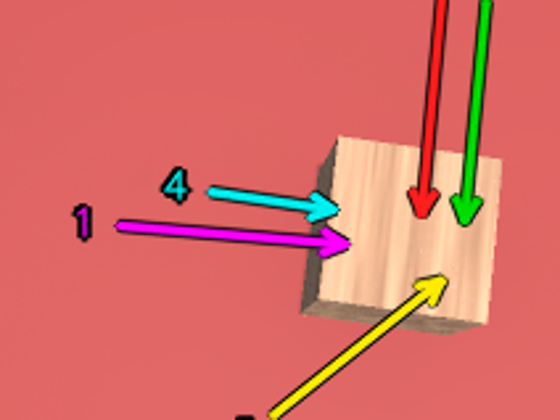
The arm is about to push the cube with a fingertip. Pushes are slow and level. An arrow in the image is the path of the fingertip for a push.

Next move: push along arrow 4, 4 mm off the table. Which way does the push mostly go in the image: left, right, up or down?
right

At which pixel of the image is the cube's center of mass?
[395, 241]

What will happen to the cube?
It slides, and turns clockwise by about 15° (seen from above).
